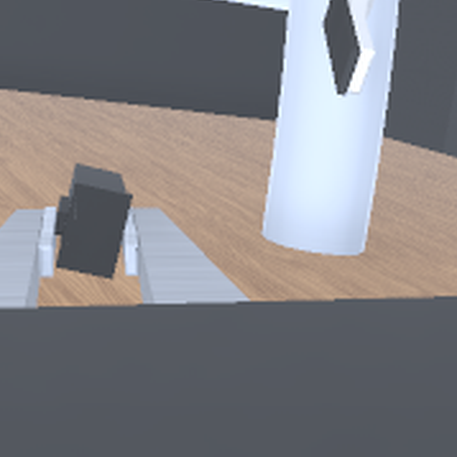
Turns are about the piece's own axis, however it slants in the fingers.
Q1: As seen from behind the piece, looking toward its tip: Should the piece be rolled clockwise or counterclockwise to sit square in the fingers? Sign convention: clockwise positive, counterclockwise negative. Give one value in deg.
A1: -13.9
